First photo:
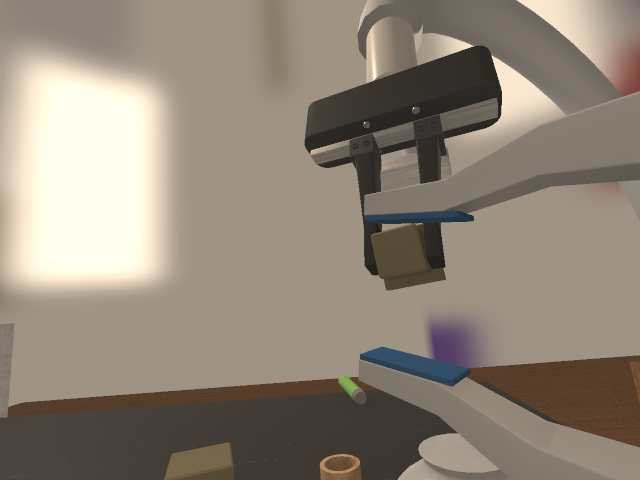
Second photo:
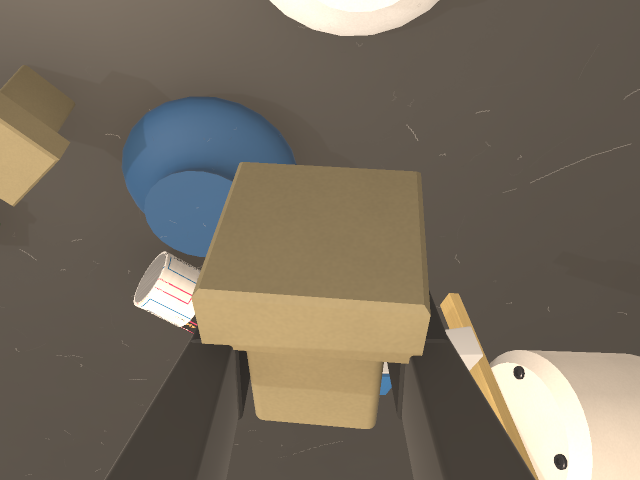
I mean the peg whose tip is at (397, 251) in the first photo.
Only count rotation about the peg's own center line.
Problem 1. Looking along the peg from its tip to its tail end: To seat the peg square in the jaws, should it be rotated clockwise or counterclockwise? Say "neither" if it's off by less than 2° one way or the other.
Clockwise

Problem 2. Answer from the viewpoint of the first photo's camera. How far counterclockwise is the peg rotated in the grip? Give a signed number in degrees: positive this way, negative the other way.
5

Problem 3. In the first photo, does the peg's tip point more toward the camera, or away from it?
Toward

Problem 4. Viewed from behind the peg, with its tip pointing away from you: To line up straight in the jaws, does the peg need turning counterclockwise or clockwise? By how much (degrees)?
Counterclockwise, 5°

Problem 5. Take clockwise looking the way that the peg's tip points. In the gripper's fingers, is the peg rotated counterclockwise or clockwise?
Clockwise
